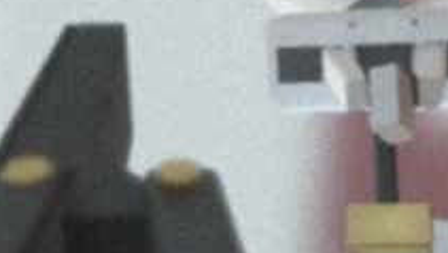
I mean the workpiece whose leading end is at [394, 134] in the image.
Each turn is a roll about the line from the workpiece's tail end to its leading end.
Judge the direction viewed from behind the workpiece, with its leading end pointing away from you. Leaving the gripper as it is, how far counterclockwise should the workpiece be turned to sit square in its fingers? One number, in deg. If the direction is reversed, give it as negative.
24.0
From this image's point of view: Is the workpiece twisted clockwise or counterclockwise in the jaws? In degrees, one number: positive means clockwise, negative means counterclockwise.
-24.0
